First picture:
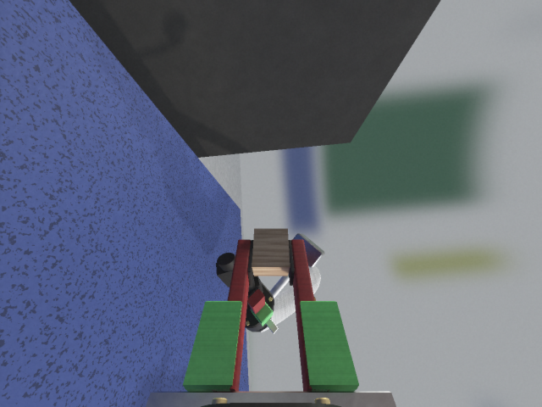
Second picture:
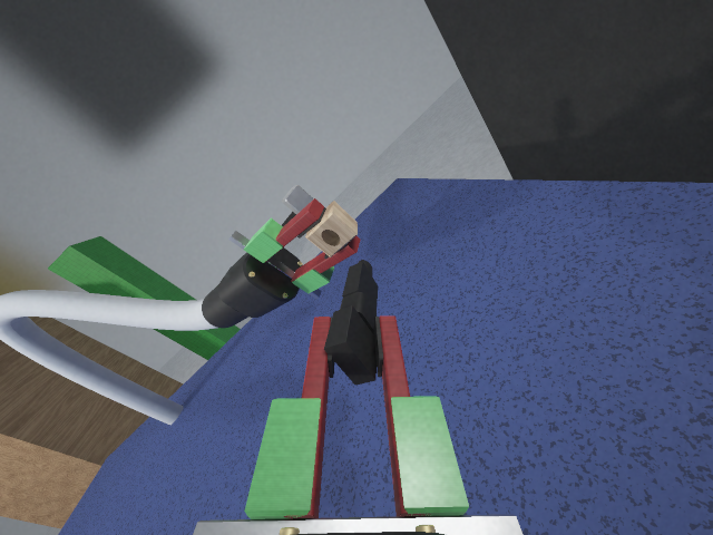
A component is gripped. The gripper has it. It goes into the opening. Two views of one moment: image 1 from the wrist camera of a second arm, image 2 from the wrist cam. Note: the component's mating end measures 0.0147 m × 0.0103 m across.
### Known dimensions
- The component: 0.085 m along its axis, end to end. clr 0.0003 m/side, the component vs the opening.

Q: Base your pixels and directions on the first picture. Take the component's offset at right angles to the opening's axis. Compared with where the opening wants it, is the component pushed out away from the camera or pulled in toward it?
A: Pushed out
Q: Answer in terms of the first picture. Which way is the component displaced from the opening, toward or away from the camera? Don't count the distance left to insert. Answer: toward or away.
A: away
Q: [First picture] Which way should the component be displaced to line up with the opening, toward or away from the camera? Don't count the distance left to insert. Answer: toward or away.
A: toward
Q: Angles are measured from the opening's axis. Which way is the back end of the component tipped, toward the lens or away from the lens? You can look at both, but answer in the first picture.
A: Toward the lens
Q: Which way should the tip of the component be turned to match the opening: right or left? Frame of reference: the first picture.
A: Right
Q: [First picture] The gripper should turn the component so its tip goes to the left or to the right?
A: So the tip goes to the right.
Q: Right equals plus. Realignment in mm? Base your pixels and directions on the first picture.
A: 32.4 mm
